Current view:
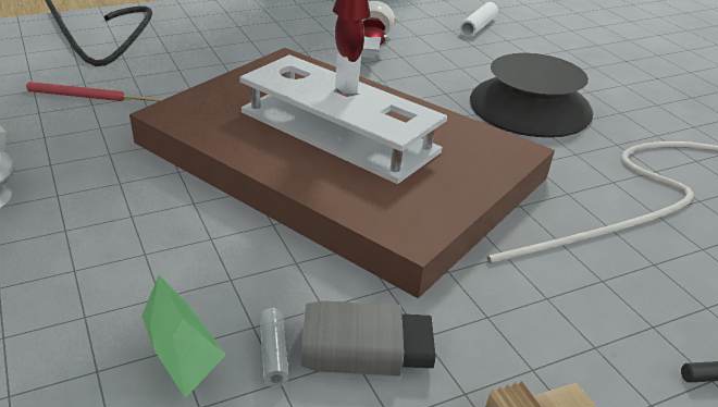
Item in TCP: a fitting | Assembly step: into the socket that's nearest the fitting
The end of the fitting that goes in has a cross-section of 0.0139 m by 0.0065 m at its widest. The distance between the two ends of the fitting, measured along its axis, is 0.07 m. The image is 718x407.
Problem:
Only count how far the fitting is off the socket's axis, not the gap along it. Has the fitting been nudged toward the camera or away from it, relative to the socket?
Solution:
Away from it
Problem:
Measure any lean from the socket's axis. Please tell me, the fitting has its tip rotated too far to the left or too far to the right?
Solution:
Too far to the left.
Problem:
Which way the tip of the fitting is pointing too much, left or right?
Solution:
It points too much to the left.
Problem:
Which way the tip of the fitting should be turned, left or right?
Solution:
It should be turned to the right.
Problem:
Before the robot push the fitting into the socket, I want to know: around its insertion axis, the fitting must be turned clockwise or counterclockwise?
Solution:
Counterclockwise
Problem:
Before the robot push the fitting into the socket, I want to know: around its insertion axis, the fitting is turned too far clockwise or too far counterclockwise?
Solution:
Too far clockwise
